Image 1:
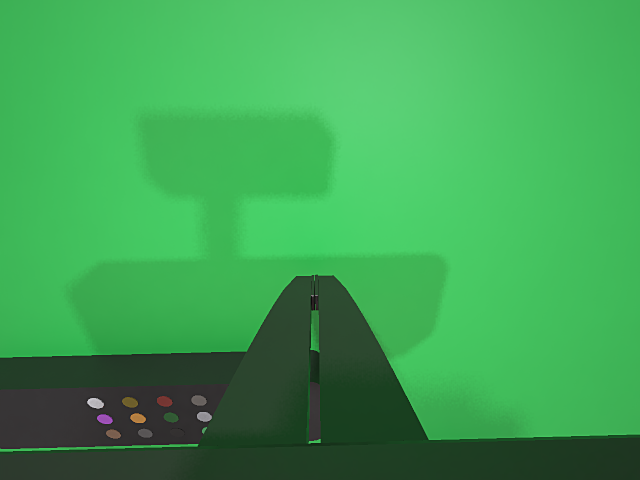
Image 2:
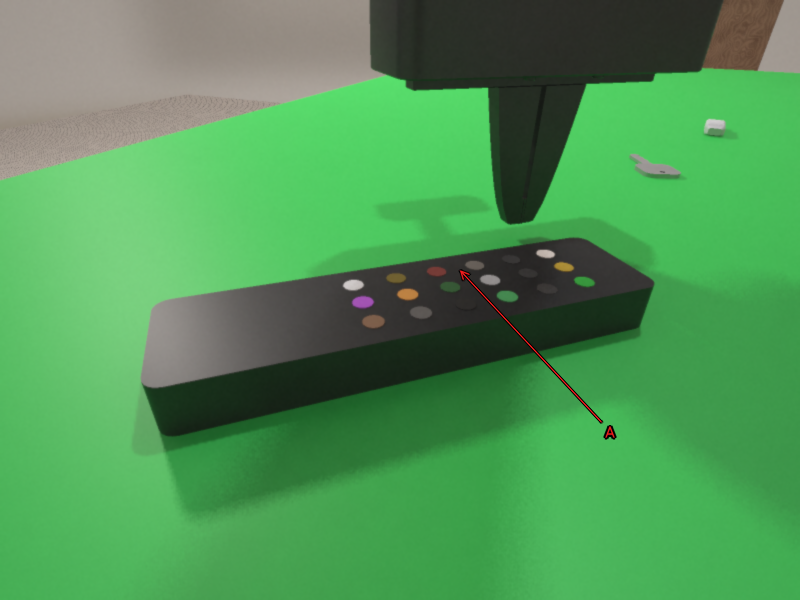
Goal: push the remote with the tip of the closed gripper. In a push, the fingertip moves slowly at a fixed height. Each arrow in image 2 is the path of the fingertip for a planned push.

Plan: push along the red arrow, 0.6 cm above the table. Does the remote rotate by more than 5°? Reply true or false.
true
